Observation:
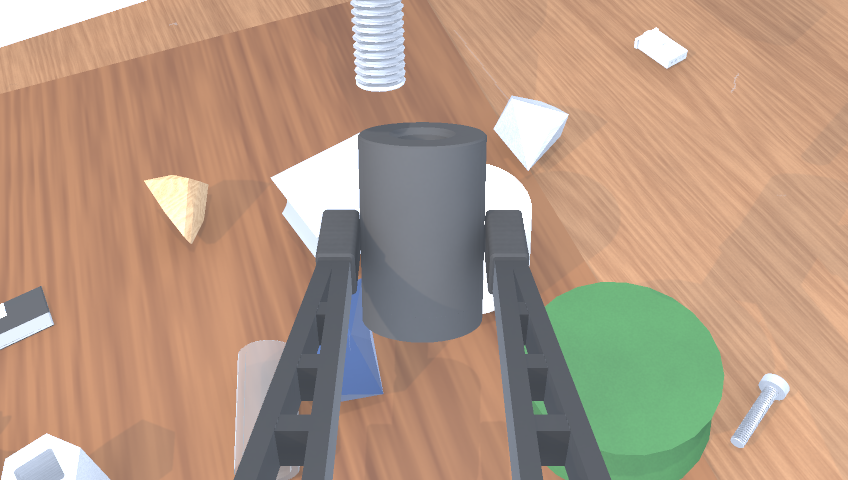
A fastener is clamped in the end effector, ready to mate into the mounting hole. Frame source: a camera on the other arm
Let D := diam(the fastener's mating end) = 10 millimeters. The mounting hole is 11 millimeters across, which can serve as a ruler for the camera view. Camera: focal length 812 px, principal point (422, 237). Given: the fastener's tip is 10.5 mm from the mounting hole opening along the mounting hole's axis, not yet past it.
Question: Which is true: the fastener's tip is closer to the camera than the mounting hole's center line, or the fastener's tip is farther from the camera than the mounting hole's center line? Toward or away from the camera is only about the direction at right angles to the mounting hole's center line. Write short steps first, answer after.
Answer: Tip at (380, 83), mounting hole at (422, 133)
Gap along the axis ≈ 10.5 mm
Pushed straight in, it lands at (381, 136)
Its miss has a component of 2.6 px closer to the camera
Scale that way ≈ 0.97 px/mm
Offset = 2.6 / 0.97 = 2.7 mm
=> Closer
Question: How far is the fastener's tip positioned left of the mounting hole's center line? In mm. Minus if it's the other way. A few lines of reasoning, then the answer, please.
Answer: Tip at (380, 83), mounting hole at (422, 133)
Gap along the axis ≈ 10.5 mm
Pushed straight in, it lands at (381, 136)
Its miss has a component of 40.8 px left
Scale that way ≈ 4.97 px/mm
Offset = 40.8 / 4.97 = 8.2 mm
=> 8.2
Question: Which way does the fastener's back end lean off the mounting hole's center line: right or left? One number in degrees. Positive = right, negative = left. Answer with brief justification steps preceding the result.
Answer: Tip at (380, 83)
10 mm back along its center line: (378, 32)
If it were straight, that would be at (379, 30)
The difference has a component of 1.2 px left
At about 5.26 px/mm, that's 1.2 / 5.26 = 0.2 mm
Its back end leans asin(0.2 / 10) = 1° that way, so its tip points right
=> -1
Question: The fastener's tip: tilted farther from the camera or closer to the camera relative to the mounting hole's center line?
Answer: Farther
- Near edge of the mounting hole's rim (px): (423, 138)
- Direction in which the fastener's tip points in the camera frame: [0.02, 0.85, 0.52]
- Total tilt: 13°
